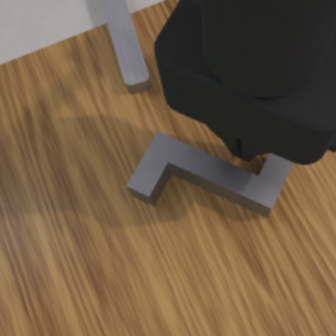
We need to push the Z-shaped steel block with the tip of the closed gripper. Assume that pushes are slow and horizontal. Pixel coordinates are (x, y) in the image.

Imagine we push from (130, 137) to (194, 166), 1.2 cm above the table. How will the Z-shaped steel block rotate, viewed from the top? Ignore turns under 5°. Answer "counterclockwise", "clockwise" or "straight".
straight

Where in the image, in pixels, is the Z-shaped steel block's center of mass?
(213, 175)

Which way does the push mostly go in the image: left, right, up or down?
right
